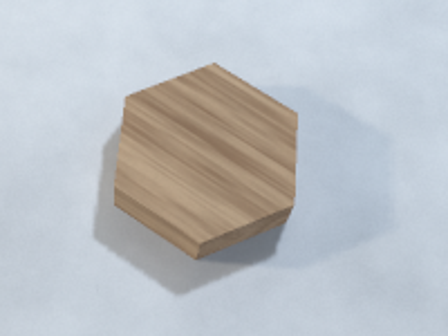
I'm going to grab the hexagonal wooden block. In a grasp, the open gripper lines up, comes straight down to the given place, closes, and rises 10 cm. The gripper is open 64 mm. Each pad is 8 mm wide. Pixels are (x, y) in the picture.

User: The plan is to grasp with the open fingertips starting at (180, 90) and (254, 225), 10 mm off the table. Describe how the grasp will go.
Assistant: A finger hits the hexagonal wooden block on the way in.
